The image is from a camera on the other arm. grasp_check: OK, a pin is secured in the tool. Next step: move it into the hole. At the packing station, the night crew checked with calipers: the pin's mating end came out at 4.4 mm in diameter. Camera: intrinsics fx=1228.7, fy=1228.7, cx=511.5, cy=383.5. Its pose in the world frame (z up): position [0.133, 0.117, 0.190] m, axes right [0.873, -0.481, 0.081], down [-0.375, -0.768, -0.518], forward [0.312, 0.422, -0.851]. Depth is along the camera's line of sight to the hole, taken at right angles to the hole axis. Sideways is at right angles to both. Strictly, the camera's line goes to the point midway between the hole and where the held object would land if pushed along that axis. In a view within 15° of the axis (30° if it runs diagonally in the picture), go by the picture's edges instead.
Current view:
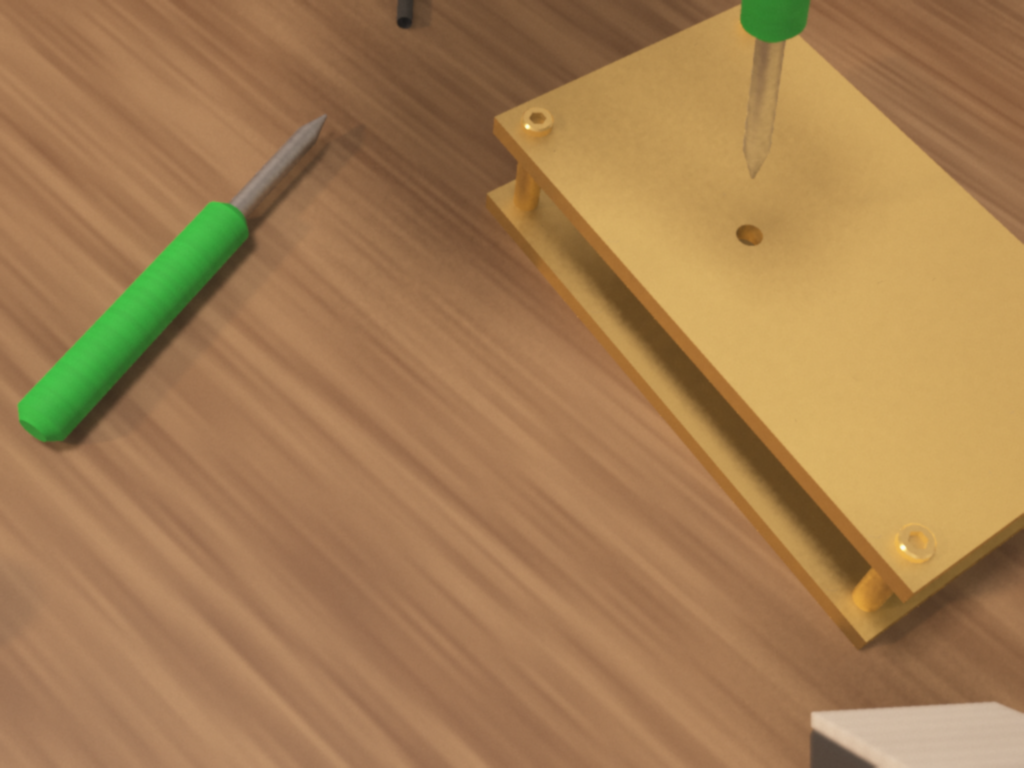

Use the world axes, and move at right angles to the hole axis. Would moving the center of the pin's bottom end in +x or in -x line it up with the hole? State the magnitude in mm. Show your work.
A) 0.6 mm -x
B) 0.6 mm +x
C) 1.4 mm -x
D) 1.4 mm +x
Move right ≈ 3.0 mm, along [0.63, -0.77, 0.00]
Move away from the camera ≈ -0.7 mm, along [0.77, 0.63, 0.00]
x: 3.0 × 0.63 + -0.7 × 0.77 = 1.4 mm
Answer: D

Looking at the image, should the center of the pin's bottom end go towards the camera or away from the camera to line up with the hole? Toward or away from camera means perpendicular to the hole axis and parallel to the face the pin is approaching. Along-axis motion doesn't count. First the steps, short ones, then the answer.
Tip at [752, 177], hole at [749, 235]
Gap along the axis ≈ 12.8 mm
Pushed straight in, it lands at [734, 226]
Its miss has a component of 3.3 px away from the camera
Scale that way ≈ 4.42 px/mm
Offset = 3.3 / 4.42 = 0.7 mm
Answer: Towards

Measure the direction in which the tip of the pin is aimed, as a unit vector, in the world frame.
[0.11, -0.12, -0.99]

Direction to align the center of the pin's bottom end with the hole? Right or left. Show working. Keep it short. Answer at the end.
Tip at [752, 177], hole at [749, 235]
Gap along the axis ≈ 12.8 mm
Pushed straight in, it lands at [734, 226]
Its miss has a component of 17.2 px left
Scale that way ≈ 5.82 px/mm
Offset = 17.2 / 5.82 = 3.0 mm
Answer: Right

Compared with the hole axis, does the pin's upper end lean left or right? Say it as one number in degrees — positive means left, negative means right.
9

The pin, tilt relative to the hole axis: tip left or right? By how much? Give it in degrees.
Right, 9 deg

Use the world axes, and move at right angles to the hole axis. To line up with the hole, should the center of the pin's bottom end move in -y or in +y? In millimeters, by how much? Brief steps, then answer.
Move right ≈ 3.0 mm, along [0.63, -0.77, 0.00]
Move away from the camera ≈ -0.7 mm, along [0.77, 0.63, 0.00]
y: 3.0 × -0.77 + -0.7 × 0.63 = -2.8 mm
Answer: -y, 2.8 mm
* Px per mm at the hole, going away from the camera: 4.4
